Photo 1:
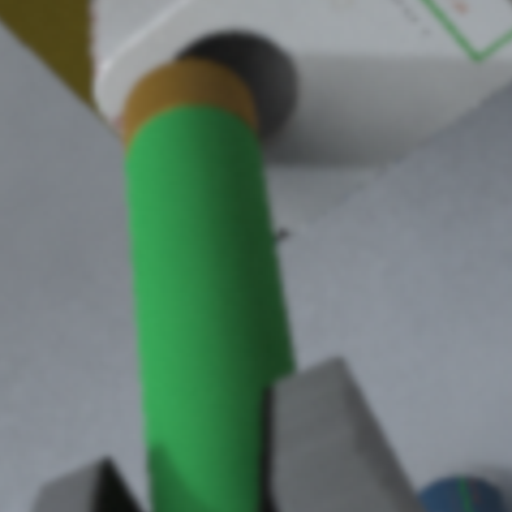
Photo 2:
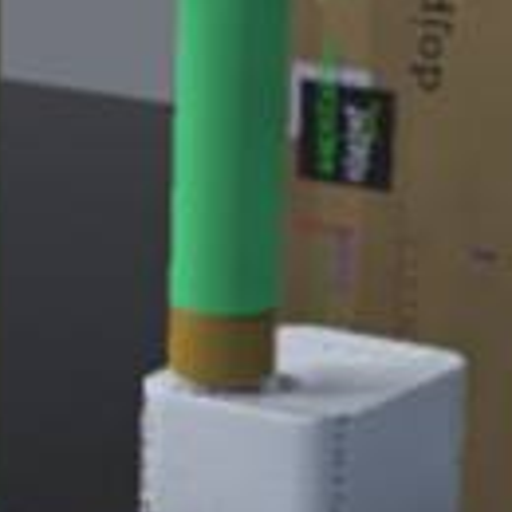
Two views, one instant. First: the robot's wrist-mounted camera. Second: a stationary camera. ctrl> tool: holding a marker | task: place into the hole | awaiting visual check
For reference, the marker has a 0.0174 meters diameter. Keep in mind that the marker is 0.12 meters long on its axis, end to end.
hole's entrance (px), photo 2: (255, 378)
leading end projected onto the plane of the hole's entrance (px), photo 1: (186, 106)
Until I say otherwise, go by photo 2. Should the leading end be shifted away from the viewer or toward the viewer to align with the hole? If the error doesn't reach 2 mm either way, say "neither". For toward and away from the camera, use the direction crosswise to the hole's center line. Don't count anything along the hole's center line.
away
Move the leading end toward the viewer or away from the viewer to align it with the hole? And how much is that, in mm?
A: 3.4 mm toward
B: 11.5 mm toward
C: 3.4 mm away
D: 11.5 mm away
C
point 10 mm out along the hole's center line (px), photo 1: (239, 136)
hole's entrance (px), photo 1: (233, 95)
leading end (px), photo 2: (223, 374)
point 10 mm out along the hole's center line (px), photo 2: (257, 319)
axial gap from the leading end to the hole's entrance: 1.6 mm
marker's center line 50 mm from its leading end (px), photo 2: (232, 67)
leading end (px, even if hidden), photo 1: (187, 113)
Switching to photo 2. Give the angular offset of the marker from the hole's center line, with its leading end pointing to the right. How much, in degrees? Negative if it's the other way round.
0
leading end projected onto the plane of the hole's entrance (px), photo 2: (222, 383)
